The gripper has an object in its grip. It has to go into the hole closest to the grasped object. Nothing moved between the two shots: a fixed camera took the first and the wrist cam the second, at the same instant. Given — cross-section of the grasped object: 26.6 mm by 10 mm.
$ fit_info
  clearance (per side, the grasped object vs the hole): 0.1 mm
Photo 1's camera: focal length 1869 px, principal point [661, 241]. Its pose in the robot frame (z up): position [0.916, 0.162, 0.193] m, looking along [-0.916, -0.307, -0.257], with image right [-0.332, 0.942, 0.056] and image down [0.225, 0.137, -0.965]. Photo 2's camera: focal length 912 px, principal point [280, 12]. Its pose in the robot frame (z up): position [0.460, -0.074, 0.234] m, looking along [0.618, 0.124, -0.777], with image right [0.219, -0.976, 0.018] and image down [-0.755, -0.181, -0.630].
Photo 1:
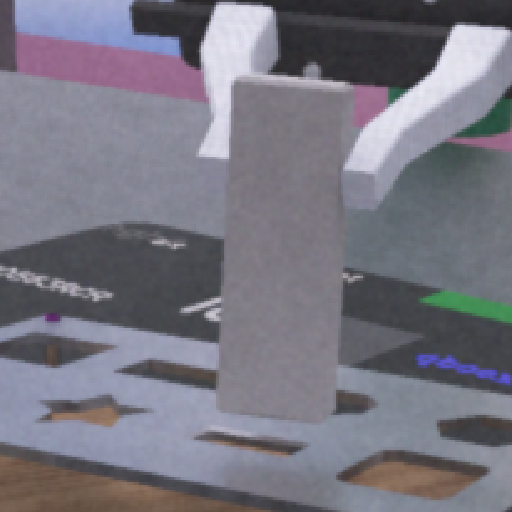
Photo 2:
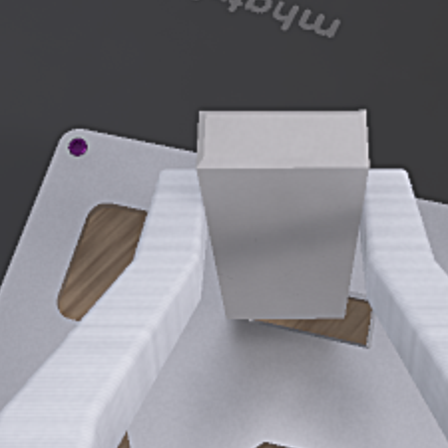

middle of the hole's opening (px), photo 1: [247, 440]
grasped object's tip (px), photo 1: [275, 414]
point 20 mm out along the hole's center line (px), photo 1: [250, 361]
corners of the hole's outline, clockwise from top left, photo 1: [187, 436], [210, 426], [306, 445], [284, 455]
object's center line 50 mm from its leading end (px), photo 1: [286, 212]
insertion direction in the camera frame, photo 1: [-0.08, 0.98, 0.18]
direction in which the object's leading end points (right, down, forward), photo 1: [-0.09, 0.98, 0.19]
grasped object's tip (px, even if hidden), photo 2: [285, 298]
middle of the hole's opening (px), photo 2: [314, 309]
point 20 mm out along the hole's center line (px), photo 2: [317, 282]
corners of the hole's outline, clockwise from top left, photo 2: [263, 276], [374, 300], [366, 343], [253, 318]
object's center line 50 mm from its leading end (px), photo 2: [283, 214]
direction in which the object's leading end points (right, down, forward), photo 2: [0.01, 0.57, 0.82]
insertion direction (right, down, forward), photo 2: [0.00, 0.57, 0.82]
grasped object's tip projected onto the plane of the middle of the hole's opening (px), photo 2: [285, 308]
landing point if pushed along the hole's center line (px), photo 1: [274, 444]
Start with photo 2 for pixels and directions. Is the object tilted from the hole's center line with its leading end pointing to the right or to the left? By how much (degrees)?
right, 0.6°
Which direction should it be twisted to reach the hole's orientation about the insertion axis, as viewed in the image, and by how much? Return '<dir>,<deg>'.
clockwise,12.7
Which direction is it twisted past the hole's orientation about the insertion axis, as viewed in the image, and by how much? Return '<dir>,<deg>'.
counterclockwise,12.7
